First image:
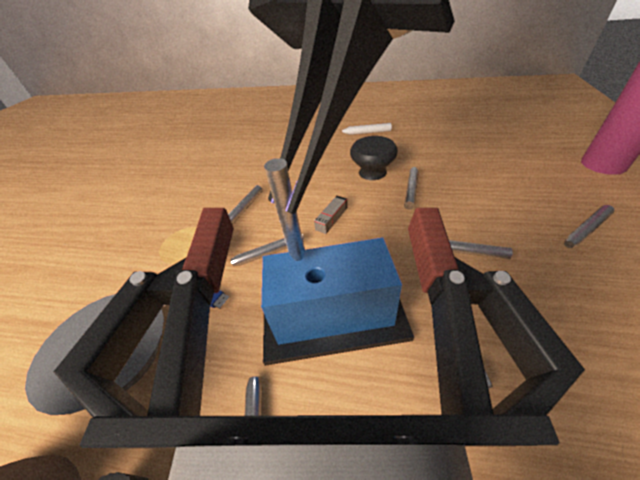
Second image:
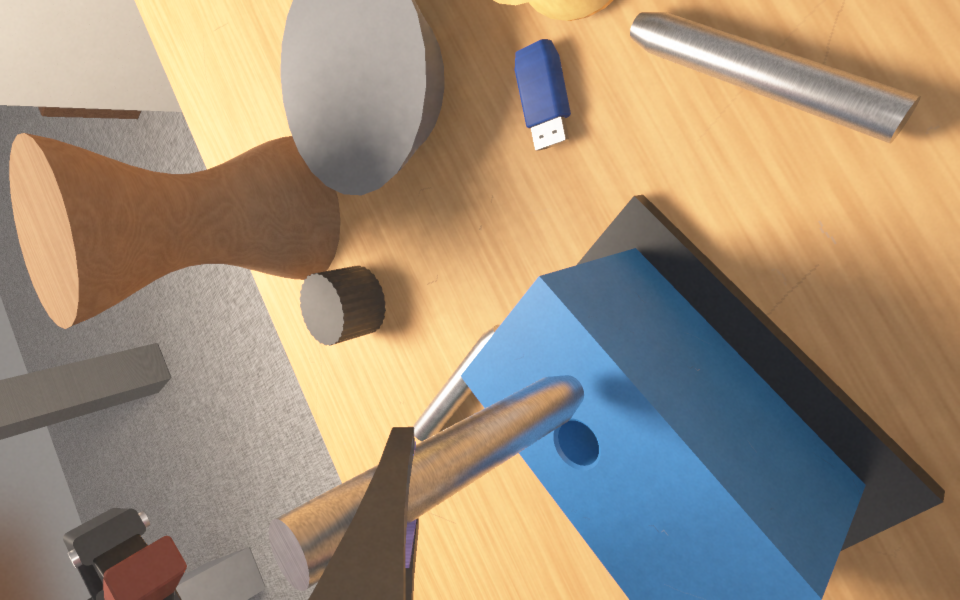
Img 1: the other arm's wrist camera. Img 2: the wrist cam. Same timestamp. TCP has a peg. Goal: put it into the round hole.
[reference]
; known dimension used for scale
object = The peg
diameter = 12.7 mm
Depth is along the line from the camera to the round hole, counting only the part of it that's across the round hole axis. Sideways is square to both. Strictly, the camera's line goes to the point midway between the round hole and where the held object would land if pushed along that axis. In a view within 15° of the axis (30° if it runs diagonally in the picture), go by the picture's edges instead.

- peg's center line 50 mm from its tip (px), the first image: (286, 208)
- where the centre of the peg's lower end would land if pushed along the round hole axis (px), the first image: (299, 261)
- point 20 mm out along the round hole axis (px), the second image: (535, 473)
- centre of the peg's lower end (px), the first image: (298, 256)
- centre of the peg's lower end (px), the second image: (570, 390)
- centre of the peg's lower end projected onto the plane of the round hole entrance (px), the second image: (582, 383)
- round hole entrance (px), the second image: (576, 444)
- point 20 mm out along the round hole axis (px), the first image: (312, 257)
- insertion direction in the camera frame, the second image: [0.65, -0.20, 0.74]
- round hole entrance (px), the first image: (315, 275)
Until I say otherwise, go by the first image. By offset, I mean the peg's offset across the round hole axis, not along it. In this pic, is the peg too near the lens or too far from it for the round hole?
Too far
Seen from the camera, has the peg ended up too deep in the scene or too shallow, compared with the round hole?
Too deep
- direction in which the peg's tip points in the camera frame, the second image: [0.68, -0.22, 0.70]
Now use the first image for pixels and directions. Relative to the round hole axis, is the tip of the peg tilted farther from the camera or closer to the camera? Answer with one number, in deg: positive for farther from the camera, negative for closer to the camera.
3
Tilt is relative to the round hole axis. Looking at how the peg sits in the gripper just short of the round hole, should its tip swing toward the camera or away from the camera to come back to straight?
Its tip should swing 3° toward the camera.
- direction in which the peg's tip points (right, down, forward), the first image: [0.09, 0.66, 0.74]
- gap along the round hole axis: 6.3 mm
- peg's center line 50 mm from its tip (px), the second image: (434, 470)
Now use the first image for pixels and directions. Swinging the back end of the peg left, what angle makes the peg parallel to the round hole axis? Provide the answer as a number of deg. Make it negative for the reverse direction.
-1
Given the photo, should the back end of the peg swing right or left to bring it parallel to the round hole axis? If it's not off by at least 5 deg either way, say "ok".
ok
